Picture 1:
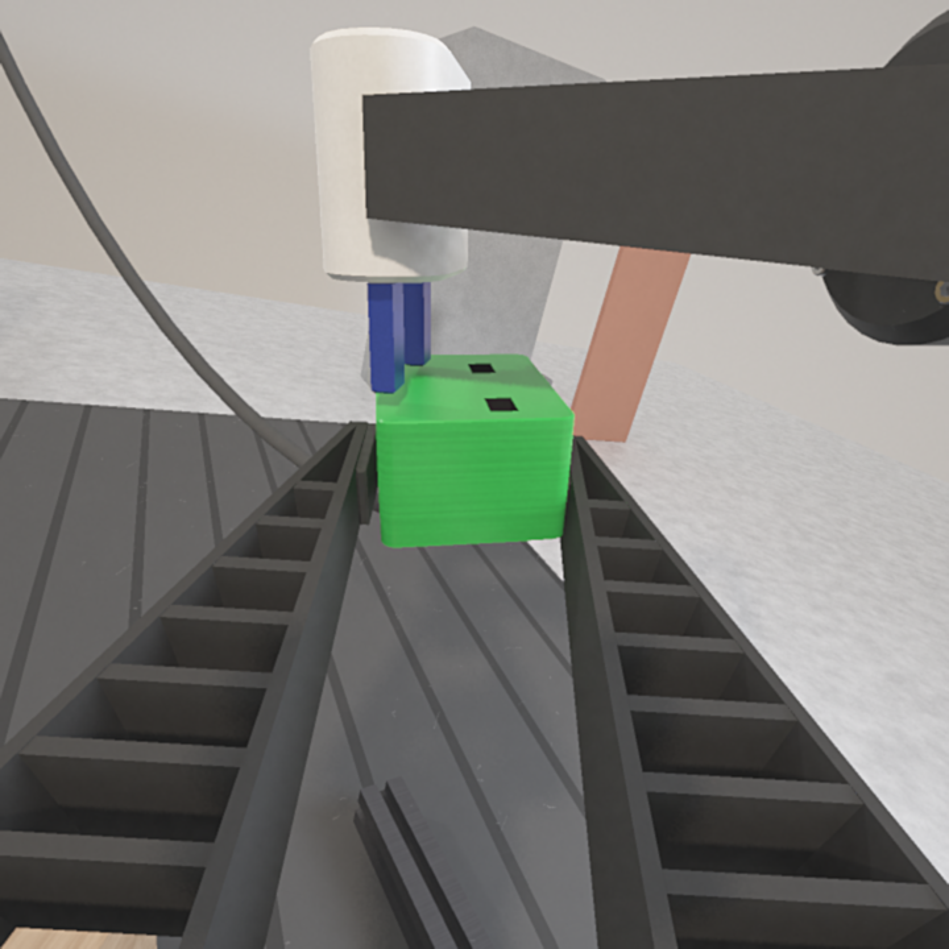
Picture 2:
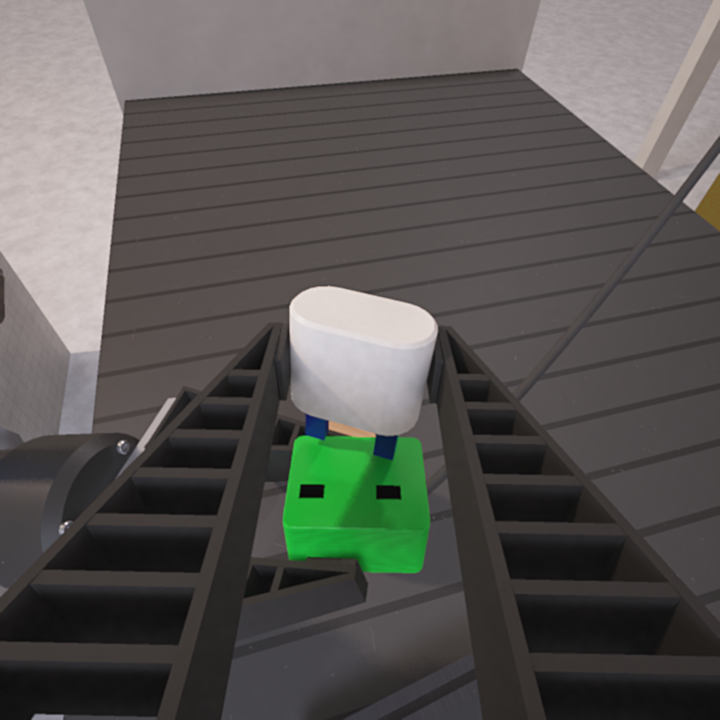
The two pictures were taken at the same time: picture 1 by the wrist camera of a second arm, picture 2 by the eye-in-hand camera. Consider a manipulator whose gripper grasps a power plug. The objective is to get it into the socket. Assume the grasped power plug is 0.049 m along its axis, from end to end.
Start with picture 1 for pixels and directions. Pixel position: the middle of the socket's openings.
(490, 384)
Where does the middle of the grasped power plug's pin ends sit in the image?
(404, 375)
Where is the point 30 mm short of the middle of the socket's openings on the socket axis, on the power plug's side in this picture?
(497, 211)
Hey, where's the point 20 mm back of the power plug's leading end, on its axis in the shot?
(402, 259)
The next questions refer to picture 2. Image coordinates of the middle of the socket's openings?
(350, 491)
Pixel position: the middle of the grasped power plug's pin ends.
(350, 444)
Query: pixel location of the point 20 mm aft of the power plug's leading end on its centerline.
(354, 397)
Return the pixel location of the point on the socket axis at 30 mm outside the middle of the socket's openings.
(349, 418)
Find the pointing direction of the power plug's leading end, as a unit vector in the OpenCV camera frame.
[-0.08, 0.78, 0.62]
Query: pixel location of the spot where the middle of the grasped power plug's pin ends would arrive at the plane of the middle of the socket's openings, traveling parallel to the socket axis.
(350, 448)
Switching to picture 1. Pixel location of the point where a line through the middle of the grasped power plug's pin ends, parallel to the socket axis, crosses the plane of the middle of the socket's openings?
(404, 387)
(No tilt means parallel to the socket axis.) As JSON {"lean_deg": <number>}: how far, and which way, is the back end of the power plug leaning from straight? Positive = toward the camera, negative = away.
{"lean_deg": -4}
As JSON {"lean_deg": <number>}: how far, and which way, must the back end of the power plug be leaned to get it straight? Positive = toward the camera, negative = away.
{"lean_deg": 4}
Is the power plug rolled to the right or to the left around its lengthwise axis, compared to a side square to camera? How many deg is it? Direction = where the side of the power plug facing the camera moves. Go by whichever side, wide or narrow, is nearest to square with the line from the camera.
14° left
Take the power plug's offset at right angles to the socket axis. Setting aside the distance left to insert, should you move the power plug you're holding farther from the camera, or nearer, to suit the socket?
Farther
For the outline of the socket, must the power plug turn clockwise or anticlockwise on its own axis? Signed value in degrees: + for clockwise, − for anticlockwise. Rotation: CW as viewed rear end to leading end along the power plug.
-16
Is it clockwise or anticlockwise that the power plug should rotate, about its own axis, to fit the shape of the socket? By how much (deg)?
16° anticlockwise
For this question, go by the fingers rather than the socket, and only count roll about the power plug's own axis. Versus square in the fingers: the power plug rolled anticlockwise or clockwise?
Clockwise
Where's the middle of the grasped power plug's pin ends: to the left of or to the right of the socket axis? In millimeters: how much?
16 mm left
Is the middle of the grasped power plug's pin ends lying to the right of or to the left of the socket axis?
Left
